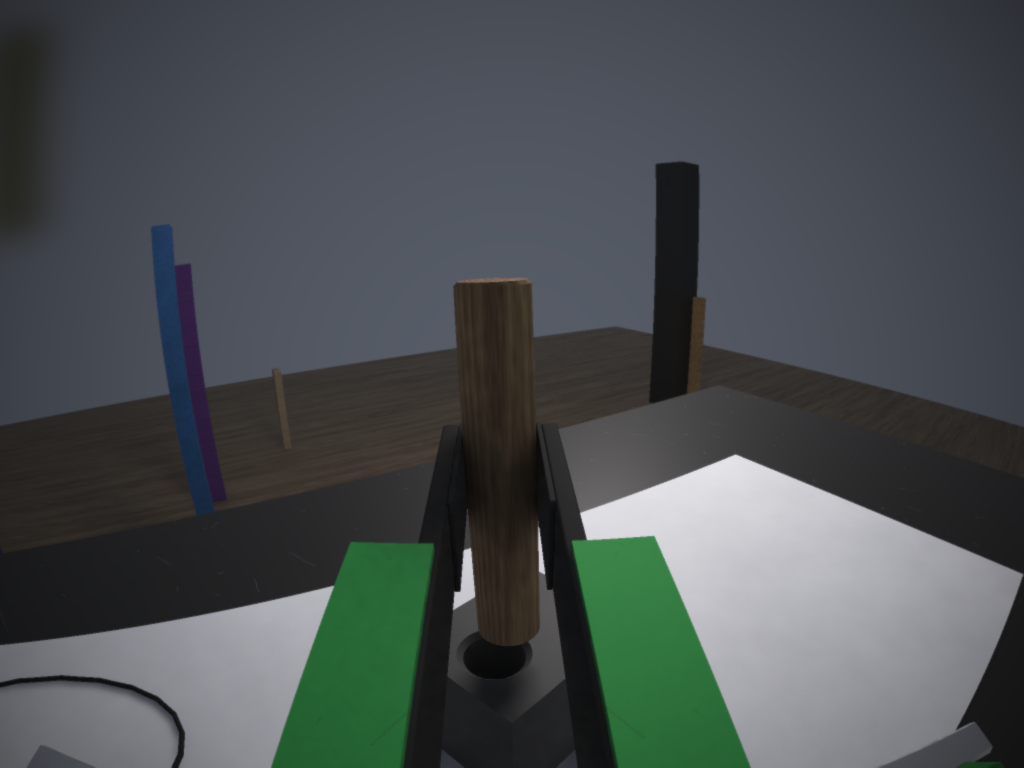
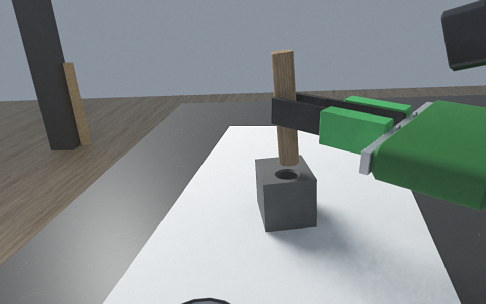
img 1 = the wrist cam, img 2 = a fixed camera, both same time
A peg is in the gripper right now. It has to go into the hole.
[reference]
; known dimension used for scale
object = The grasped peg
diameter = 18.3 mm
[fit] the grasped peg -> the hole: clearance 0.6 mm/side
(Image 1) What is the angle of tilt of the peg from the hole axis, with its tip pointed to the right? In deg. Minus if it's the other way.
1
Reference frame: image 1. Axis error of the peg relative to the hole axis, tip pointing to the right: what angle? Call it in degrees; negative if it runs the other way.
1
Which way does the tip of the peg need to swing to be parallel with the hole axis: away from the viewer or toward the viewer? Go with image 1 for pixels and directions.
away
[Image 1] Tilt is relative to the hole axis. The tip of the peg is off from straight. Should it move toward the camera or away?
away
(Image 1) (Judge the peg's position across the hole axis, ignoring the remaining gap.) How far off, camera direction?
0.9 mm too far from the camera.
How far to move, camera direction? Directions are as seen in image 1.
0.9 mm toward the camera.
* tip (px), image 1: x=509, y=628
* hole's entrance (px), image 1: x=494, y=652
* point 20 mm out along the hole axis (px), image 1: x=492, y=604
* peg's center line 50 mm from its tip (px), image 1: x=501, y=477
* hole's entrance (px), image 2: x=287, y=174
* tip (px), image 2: x=289, y=162
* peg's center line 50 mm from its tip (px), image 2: x=285, y=109
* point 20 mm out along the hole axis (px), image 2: x=286, y=153
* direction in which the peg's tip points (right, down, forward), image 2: [0.10, 0.93, 0.36]
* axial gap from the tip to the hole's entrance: 9.7 mm
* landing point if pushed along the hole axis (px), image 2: x=289, y=172
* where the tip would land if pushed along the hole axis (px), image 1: x=509, y=650
